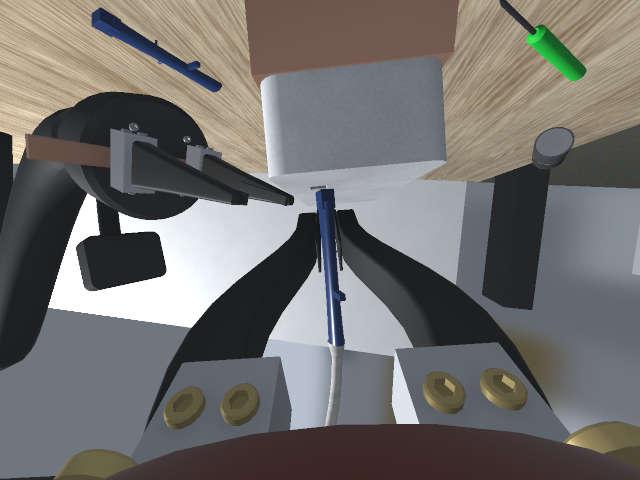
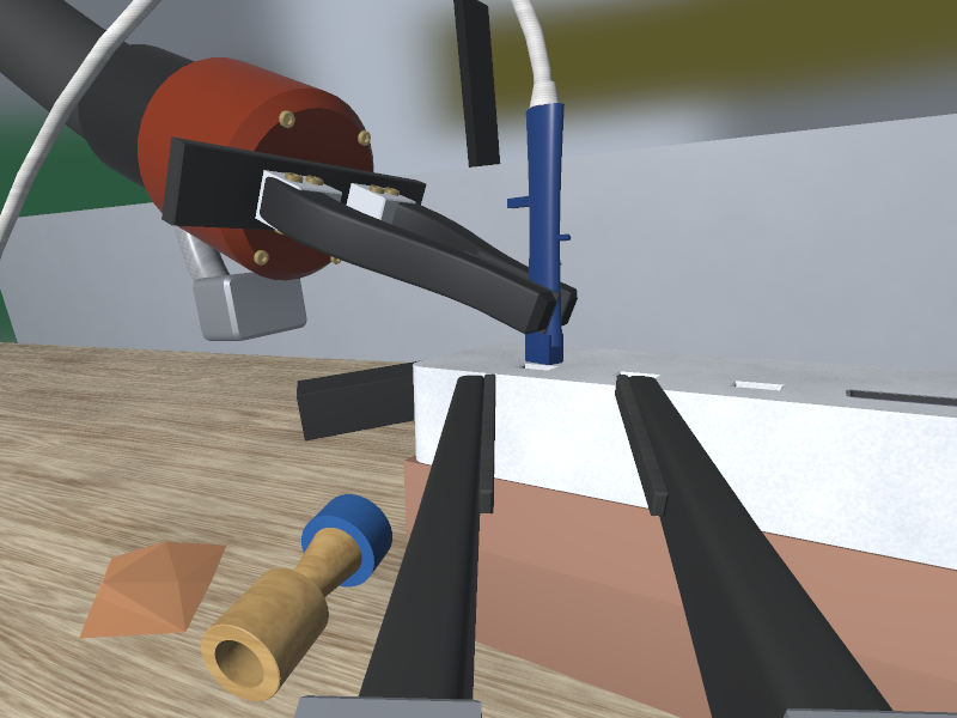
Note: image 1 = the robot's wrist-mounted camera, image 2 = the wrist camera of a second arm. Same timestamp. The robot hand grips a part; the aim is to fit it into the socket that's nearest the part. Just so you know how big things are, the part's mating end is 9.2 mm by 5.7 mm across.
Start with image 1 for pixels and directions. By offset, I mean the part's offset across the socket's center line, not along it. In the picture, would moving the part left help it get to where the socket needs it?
Yes
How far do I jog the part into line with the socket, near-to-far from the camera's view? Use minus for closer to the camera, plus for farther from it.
-1.4 mm
